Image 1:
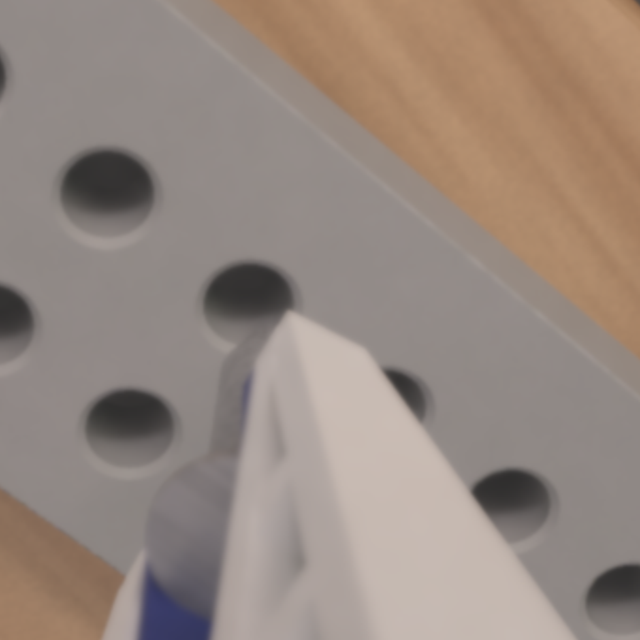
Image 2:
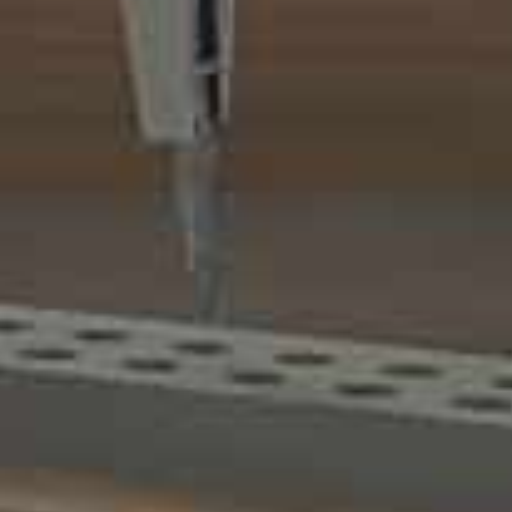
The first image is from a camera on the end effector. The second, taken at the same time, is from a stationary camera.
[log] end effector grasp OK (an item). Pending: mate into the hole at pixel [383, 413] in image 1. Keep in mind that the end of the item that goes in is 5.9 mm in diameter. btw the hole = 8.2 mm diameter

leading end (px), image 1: (260, 333)
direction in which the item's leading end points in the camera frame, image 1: [0.03, -0.32, 0.95]
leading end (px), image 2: (207, 316)
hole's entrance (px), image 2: (304, 358)
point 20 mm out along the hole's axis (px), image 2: (309, 221)
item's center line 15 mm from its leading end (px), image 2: (198, 214)
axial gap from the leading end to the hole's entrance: 4.6 mm
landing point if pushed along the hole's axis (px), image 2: (206, 347)
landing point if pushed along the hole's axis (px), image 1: (257, 310)
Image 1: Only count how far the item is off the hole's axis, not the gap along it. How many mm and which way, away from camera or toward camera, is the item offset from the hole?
12.7 mm toward the camera.
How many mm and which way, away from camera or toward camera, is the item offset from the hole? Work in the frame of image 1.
12.7 mm toward the camera.
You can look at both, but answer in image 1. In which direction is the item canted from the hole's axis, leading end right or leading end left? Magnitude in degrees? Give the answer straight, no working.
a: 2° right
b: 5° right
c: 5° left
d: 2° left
b
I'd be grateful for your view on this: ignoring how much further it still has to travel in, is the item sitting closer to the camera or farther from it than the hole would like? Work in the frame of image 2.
farther
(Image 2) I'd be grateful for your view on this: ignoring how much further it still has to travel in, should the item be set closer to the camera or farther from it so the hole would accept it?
closer
